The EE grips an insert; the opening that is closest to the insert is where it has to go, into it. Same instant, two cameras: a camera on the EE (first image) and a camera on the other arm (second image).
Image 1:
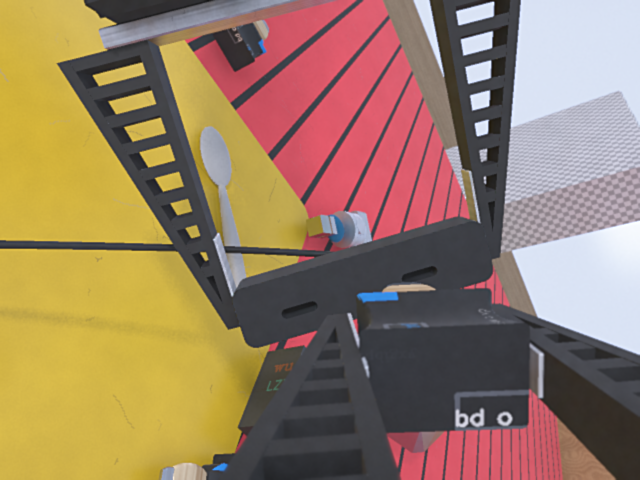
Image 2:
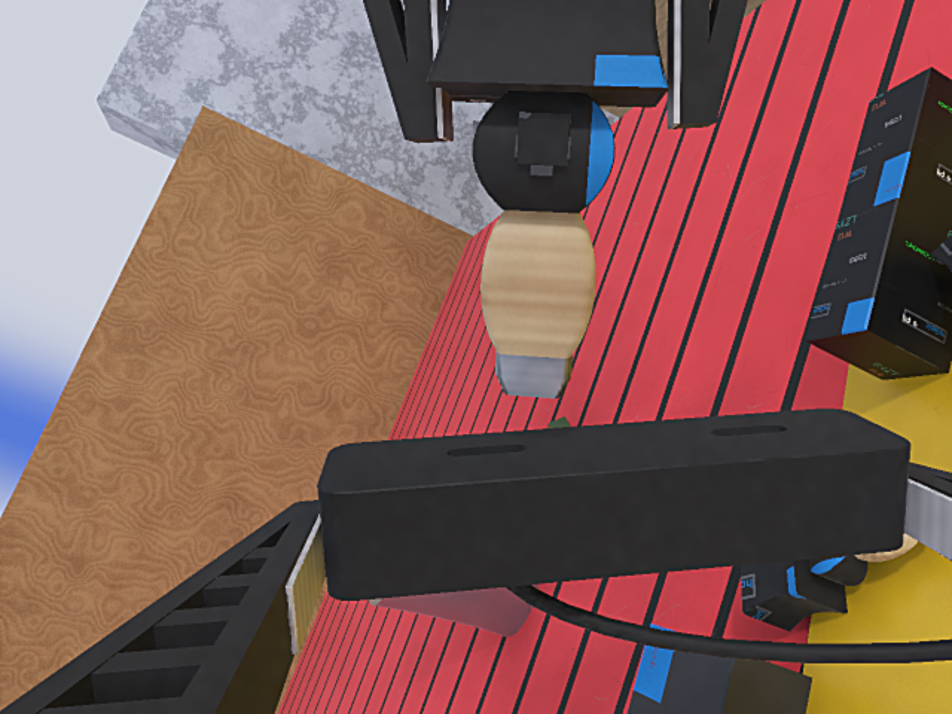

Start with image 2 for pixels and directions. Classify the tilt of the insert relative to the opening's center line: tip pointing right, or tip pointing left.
Left
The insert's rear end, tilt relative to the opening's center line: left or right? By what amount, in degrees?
Right, 5°
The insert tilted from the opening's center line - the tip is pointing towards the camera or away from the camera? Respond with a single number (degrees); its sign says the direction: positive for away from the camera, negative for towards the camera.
0
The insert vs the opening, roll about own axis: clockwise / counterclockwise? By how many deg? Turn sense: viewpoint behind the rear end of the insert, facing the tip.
Clockwise, 13°
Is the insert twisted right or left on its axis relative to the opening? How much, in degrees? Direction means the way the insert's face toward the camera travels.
Left, 13°
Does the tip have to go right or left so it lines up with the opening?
Left
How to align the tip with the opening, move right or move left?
Left
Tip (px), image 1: (403, 285)
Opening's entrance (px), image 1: (419, 274)
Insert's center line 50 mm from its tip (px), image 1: (429, 345)
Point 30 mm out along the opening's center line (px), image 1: (444, 298)
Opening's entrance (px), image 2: (486, 450)
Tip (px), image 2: (531, 395)
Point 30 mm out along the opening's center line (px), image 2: (477, 251)
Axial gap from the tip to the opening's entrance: 8.3 mm
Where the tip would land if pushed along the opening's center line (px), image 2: (533, 447)
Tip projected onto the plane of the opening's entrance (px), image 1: (398, 279)
